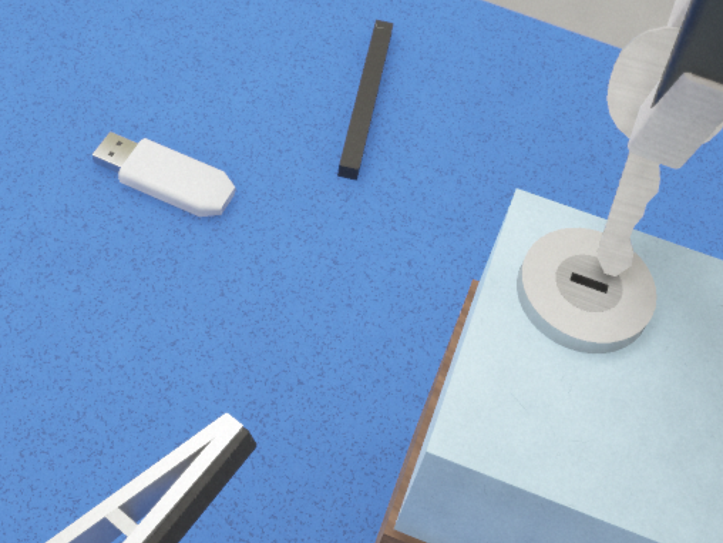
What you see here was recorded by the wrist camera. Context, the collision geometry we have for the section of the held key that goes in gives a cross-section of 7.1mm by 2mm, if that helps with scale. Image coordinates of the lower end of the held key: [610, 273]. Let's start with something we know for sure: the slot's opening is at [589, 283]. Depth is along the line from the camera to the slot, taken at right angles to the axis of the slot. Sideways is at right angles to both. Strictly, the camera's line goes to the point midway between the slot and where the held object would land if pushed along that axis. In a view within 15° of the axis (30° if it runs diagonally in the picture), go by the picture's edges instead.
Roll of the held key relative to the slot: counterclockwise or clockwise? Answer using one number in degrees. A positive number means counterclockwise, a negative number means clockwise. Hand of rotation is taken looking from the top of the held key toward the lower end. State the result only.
0

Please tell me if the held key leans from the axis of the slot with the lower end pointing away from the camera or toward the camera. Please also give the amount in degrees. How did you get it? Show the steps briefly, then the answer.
If it were straight, the held key would be seen about 39° from end-on
It's seen about 72° from end-on
Its top leans 72 - 39 = 33° away from the camera, so its lower end points toward the camera
Final answer: toward, 33°

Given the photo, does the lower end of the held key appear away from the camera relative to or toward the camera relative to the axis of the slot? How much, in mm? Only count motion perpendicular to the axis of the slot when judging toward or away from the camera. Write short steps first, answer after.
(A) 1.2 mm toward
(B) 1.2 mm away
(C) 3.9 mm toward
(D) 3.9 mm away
Lower end at [610, 273], slot at [589, 283]
Gap along the axis ≈ 0.8 mm
Pushed straight in, it lands at [608, 275]
Its miss has a component of 15.9 px away from the camera
Scale that way ≈ 4.1 px/mm
Offset = 15.9 / 4.1 = 3.9 mm
Final answer: D

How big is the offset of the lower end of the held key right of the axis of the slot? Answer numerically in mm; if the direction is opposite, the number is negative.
2.5

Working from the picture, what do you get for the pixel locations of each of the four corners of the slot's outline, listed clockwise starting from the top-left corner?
[572, 272], [608, 285], [606, 294], [569, 280]

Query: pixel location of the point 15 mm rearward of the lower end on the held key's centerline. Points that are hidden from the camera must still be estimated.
[633, 201]

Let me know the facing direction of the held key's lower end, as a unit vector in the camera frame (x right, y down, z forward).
[-0.20, 0.92, 0.34]
